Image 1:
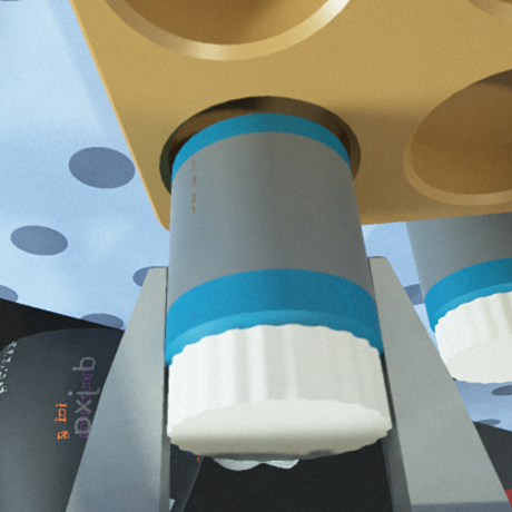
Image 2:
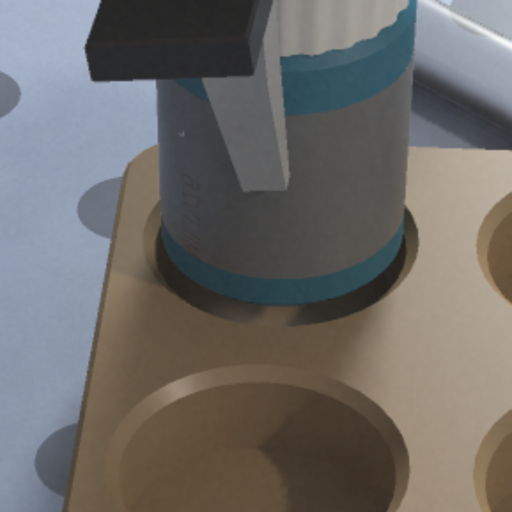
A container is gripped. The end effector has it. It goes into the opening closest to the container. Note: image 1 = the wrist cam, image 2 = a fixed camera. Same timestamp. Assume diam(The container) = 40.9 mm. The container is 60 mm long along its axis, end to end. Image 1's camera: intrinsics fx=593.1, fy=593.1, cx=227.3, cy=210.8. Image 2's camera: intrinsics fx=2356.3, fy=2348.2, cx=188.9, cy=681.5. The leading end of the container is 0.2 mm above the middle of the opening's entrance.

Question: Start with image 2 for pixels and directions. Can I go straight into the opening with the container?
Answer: Yes. It's lined up and straight, so slide it straight in.
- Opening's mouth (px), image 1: (259, 169)
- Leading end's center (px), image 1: (260, 169)
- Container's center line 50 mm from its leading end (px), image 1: (274, 377)
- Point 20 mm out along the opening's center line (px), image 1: (264, 241)
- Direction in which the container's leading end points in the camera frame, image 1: [-0.02, -0.81, 0.58]
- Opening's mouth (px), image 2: (280, 237)
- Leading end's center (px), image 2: (281, 237)
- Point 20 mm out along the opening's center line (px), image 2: (281, 139)
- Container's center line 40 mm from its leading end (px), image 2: (284, 32)
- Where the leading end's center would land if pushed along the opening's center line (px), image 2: (281, 238)
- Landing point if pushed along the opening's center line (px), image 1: (259, 169)
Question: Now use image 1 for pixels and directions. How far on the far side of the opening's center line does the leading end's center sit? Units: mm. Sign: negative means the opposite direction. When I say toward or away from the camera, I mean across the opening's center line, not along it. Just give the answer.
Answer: -0.2
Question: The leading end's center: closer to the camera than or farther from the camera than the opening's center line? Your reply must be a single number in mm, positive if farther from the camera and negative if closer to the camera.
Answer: -0.2
